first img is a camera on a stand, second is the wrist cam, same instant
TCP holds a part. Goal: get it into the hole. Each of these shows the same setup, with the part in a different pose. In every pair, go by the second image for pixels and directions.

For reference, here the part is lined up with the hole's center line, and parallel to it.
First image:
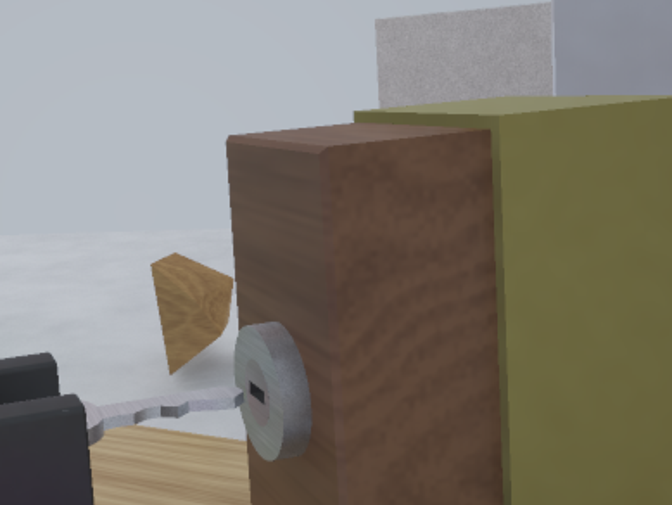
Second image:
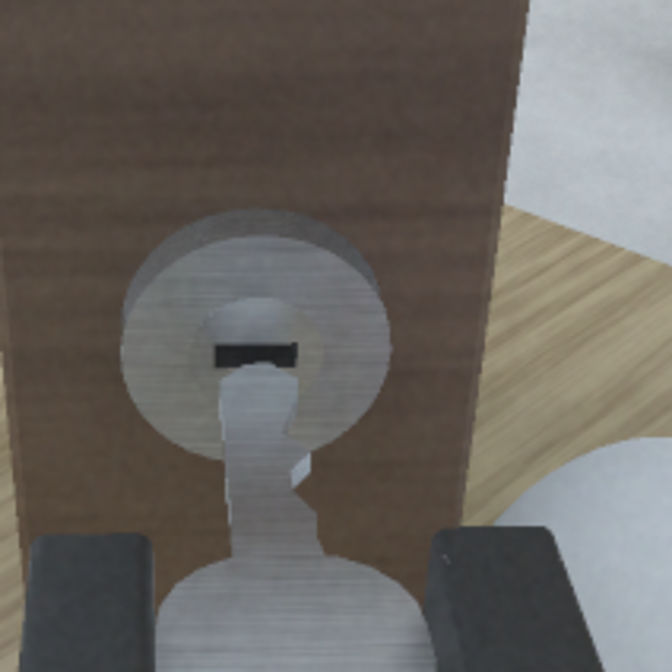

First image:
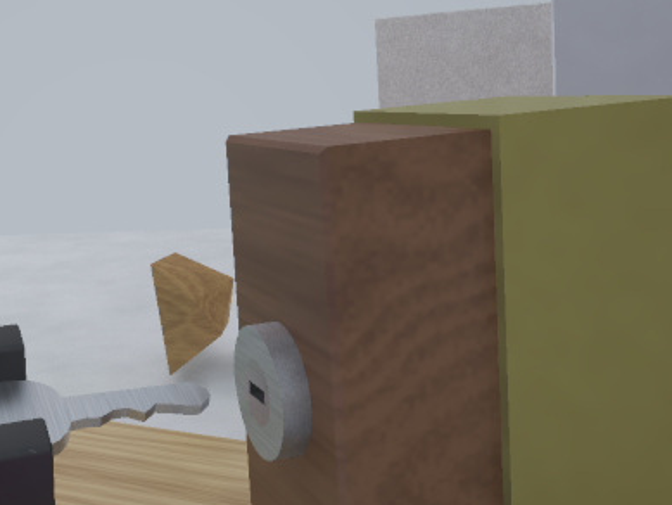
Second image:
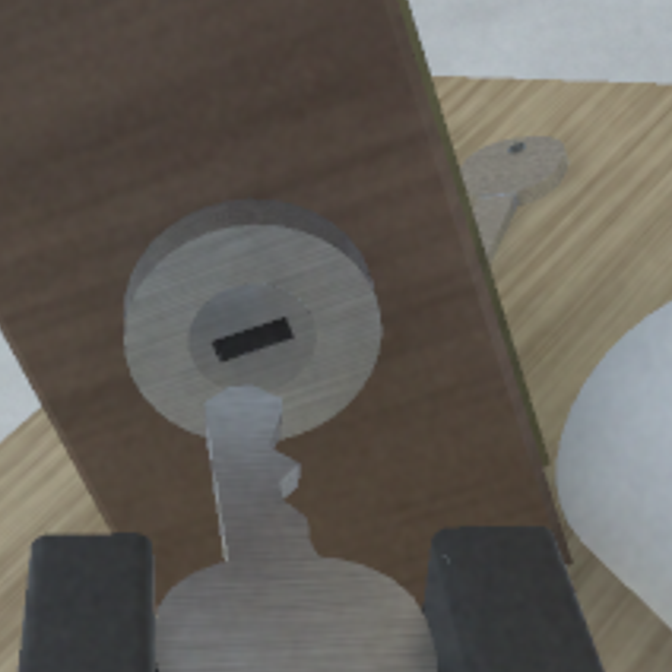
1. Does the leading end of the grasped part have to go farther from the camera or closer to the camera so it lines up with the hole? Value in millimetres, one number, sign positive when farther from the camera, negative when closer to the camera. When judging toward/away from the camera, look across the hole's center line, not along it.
0

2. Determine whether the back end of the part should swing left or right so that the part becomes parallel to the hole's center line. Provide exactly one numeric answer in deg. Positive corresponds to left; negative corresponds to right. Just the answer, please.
+3
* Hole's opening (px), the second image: (252, 339)
